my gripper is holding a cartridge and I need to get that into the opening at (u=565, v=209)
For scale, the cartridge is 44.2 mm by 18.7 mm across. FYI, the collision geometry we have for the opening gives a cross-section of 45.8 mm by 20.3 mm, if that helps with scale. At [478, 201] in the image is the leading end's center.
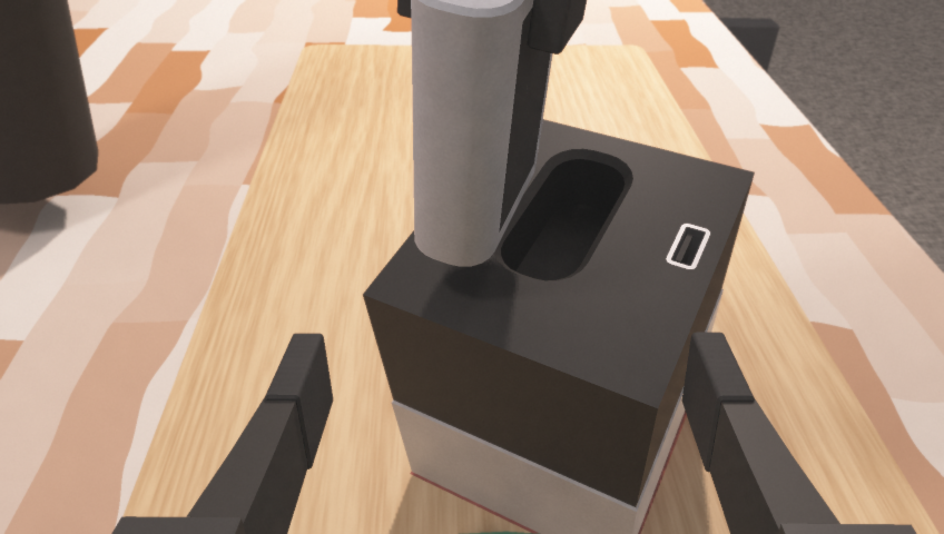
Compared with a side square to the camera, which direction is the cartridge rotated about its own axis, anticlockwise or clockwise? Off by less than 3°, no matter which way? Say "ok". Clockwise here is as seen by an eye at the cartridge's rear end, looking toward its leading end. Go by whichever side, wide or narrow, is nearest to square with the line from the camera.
Clockwise
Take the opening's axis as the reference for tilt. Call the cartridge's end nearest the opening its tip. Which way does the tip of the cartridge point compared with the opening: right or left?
Left
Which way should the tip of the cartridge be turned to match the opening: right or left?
Right
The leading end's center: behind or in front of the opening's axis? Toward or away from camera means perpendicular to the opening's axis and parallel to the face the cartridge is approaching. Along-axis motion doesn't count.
In front
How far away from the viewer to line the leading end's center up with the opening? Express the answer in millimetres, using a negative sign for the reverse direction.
8
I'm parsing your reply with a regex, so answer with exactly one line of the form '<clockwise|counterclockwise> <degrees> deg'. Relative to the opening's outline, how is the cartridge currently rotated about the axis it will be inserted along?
counterclockwise 7 deg
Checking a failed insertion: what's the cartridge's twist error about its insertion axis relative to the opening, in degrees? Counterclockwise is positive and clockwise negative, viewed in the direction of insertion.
7°
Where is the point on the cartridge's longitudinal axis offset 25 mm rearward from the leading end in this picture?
[484, 114]
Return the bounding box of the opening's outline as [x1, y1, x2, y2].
[500, 153, 624, 275]
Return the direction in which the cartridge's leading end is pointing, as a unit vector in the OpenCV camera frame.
[-0.05, 0.66, 0.75]
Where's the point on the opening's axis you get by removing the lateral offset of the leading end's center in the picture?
[566, 175]
